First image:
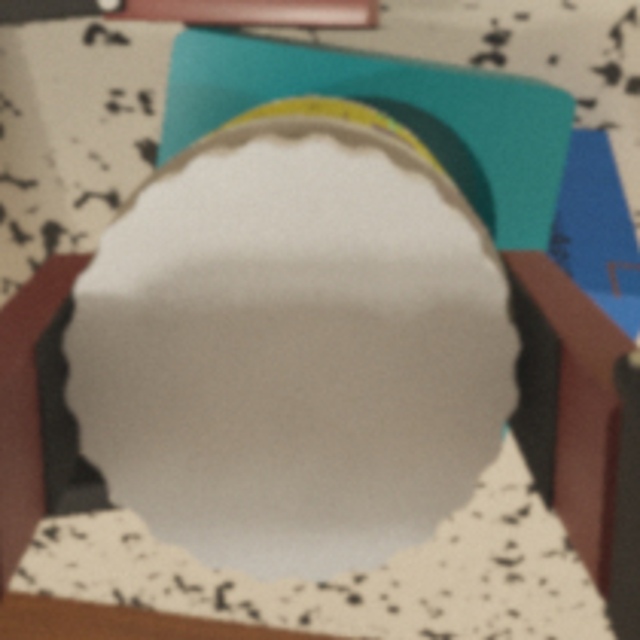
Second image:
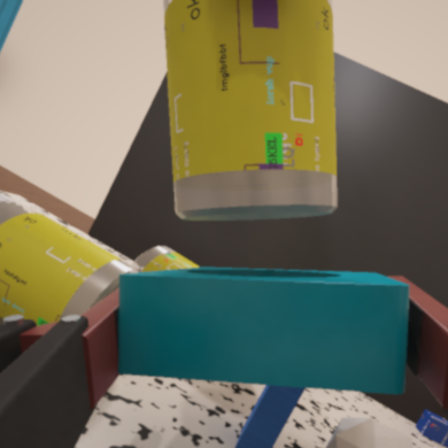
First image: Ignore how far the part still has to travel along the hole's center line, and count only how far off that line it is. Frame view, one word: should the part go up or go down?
down

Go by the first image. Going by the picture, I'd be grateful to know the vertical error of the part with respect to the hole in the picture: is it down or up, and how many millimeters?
Up, 3.2 mm

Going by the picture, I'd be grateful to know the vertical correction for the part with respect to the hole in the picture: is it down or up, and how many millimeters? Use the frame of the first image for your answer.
Down, 3.2 mm

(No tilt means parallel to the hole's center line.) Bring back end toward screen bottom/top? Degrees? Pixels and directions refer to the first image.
Toward screen bottom, 3.9°

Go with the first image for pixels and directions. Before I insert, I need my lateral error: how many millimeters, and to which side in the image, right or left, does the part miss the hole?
11.0 mm, left

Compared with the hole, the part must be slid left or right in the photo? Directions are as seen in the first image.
Right

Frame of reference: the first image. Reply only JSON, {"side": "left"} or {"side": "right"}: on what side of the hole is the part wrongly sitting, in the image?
{"side": "left"}

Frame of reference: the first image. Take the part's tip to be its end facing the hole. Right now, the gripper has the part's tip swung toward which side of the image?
Right

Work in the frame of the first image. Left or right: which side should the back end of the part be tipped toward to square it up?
Right

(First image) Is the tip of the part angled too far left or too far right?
Too far right
